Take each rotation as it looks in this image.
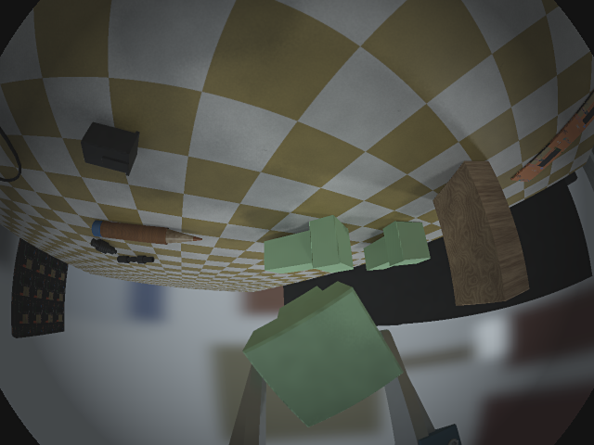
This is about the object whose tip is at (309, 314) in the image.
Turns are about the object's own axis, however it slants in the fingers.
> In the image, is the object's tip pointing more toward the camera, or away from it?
away

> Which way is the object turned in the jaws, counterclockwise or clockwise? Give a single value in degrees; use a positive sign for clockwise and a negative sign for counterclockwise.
-31
